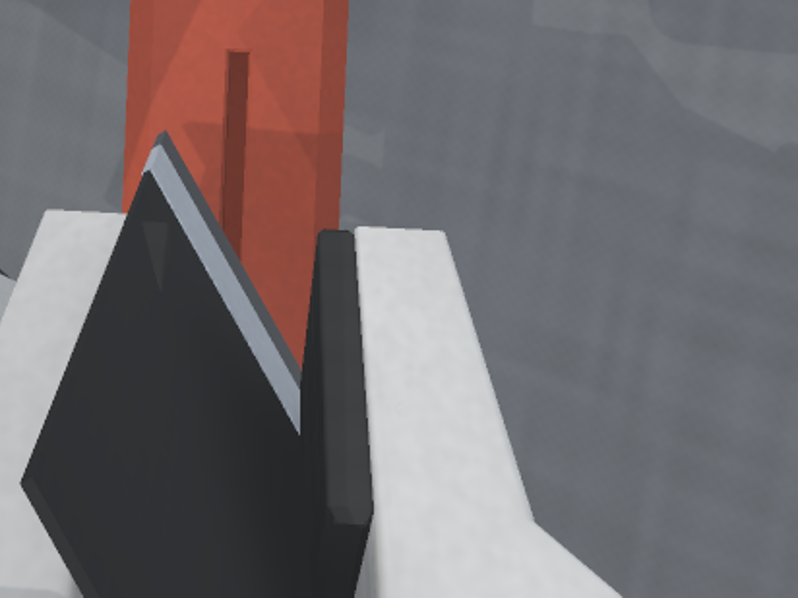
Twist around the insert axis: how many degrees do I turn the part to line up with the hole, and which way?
32°, clockwise

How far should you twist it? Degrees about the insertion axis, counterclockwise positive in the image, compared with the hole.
-32

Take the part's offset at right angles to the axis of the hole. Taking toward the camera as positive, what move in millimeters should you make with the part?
4 mm

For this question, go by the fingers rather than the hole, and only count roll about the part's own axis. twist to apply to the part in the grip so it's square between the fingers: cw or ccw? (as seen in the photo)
cw
